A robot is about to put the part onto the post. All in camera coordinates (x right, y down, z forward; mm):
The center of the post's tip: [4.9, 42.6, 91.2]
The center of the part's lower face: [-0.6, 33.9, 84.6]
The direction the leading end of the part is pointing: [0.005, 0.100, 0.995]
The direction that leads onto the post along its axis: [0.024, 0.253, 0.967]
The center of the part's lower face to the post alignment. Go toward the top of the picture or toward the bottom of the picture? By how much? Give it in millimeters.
Down, 6.7 mm
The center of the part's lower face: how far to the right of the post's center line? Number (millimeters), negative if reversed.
-5.3
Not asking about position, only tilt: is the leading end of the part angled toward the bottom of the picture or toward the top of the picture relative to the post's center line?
Up
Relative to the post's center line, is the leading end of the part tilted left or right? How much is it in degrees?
Left, 1°
